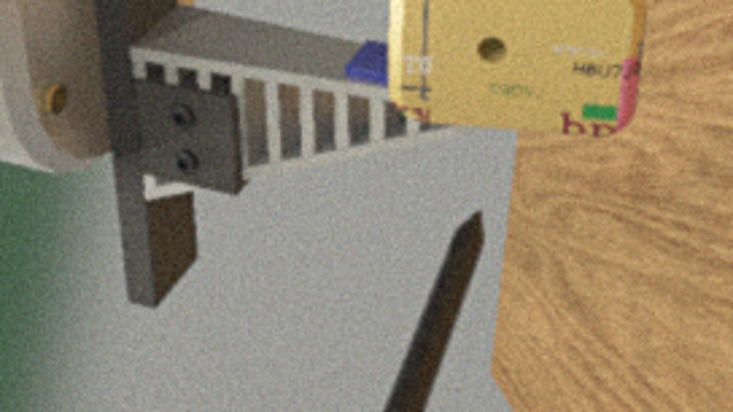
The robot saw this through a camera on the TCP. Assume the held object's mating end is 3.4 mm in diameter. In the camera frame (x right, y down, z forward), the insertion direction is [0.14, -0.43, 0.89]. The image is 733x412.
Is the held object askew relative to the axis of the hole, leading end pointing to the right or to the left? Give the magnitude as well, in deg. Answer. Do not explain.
Right, 8 degrees
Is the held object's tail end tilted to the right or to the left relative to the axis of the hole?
Left
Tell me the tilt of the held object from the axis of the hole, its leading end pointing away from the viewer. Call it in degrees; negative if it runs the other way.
+2
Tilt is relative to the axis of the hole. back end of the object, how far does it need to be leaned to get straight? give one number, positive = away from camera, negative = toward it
+2°
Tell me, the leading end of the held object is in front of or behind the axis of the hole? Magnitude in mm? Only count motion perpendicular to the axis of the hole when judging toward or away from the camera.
Behind, 3.3 mm
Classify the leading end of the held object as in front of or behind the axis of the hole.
Behind
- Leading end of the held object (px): x=479, y=211
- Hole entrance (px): x=492, y=50
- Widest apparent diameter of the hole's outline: 30 px
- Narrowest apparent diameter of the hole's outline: 26 px
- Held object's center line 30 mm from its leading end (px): x=409, y=396
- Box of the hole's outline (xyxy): [477, 36, 507, 63]
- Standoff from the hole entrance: 29.4 mm
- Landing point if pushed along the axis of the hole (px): x=495, y=73
